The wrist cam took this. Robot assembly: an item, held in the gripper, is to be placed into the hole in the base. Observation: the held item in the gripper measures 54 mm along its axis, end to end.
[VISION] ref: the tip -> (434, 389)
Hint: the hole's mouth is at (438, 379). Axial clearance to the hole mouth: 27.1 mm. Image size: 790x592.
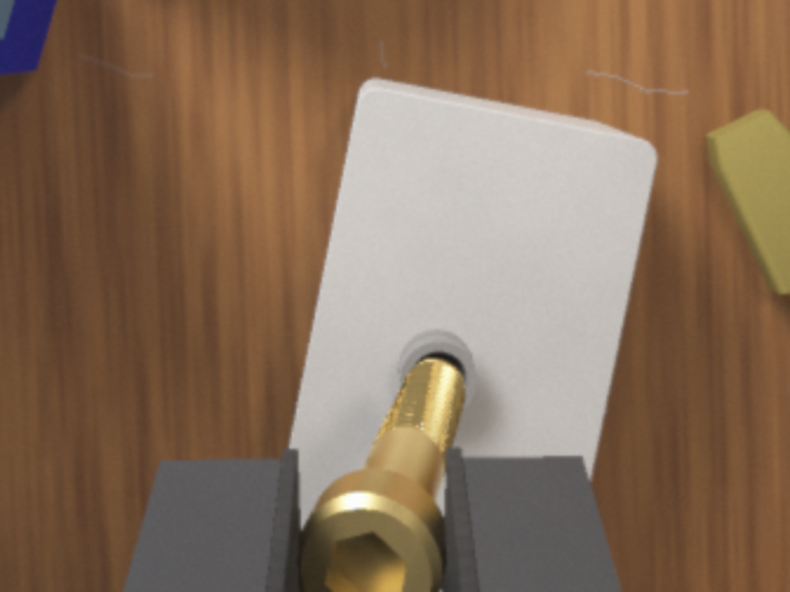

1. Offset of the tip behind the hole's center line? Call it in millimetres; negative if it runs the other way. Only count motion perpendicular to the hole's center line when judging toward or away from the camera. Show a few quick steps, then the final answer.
Tip at (434, 389), hole at (438, 379)
Gap along the axis ≈ 27.1 mm
Pushed straight in, it lands at (425, 336)
Its miss has a component of 44.8 px toward the viewer
Scale that way ≈ 5.43 px/mm
Offset = 44.8 / 5.43 = 8.3 mm
Final answer: -8.3

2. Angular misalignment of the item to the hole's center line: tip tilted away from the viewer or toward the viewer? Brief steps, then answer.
Tip at (434, 389)
50 mm back along its center line: (373, 553)
If it were straight, that would be at (465, 560)
The difference has a component of 19.6 px toward the viewer
At about 9.35 px/mm, that's 19.6 / 9.35 = 2.1 mm
Its back end leans asin(2.1 / 50) = 2° that way, so its tip points away from the viewer
Final answer: away

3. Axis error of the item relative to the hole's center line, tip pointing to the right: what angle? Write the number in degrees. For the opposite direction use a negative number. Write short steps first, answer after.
Tip at (434, 389)
50 mm back along its center line: (373, 553)
If it were straight, that would be at (465, 560)
The difference has a component of 89.8 px to the left
At about 9.56 px/mm, that's 89.8 / 9.56 = 9.4 mm
Its back end leans asin(9.4 / 50) = 11° that way, so its tip points to the right
Final answer: +11

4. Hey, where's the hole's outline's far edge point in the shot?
(443, 407)

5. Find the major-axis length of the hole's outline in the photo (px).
57

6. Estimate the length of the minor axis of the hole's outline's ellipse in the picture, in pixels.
56

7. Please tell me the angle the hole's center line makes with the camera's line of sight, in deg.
20

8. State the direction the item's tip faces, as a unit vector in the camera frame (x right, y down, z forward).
[0.17, -0.03, 0.98]

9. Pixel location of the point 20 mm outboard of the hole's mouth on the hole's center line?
(446, 422)

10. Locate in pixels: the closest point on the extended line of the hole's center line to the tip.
(450, 440)
